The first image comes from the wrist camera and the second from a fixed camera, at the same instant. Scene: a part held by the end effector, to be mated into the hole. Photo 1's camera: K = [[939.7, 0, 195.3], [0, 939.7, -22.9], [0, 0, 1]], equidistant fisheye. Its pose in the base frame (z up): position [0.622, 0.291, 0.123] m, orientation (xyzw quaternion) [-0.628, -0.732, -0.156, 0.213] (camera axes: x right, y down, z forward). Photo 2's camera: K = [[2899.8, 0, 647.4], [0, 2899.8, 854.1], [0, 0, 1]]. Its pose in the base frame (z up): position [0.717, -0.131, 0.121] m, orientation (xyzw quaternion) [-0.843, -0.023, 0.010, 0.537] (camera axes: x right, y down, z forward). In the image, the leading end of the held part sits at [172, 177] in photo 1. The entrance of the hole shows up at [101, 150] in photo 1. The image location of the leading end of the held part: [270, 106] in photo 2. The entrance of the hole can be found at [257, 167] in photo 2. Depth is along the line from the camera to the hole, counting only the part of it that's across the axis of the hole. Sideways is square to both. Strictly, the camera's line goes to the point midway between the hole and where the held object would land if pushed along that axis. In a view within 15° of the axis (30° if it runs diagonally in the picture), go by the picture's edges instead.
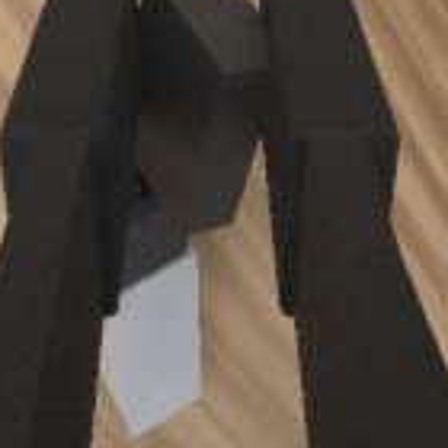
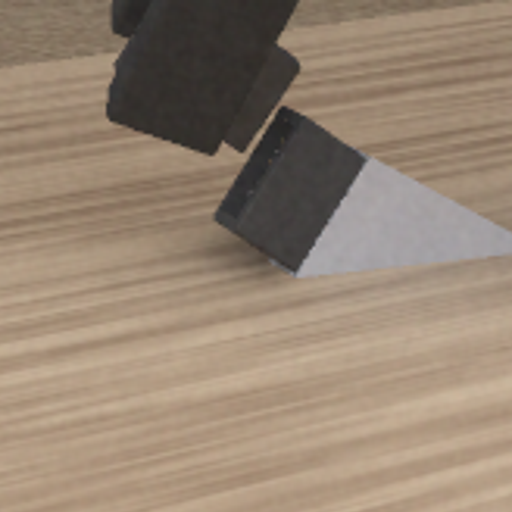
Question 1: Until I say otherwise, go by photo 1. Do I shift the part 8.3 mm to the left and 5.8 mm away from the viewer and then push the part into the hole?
Not yet. Swing the part's tail end 8° to the left and 5° toward the viewer, pivoting on its leading end. Twist it 11° anticlockwise, as seen from its tail end. Then make that move, and slide it straight in.
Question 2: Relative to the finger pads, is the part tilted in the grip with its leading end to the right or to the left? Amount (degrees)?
10° left
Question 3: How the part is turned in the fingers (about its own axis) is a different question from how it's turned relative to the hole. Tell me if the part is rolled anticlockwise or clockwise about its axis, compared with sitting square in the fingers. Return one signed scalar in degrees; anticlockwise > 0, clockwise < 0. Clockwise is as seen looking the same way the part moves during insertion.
26
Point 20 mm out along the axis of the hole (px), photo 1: [97, 25]
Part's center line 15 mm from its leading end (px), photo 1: [196, 77]
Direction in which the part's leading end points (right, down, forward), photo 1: [-0.18, 0.82, 0.55]
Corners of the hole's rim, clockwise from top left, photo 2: [278, 116], [294, 124], [236, 218], [221, 209]
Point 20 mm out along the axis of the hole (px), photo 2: [158, 99]
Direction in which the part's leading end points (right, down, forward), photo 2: [0.77, 0.45, 0.45]
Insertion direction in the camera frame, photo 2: [0.71, 0.40, 0.59]
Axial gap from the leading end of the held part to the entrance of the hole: 2.2 mm
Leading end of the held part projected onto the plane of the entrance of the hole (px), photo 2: [281, 113]
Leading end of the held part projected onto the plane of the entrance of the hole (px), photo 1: [172, 189]
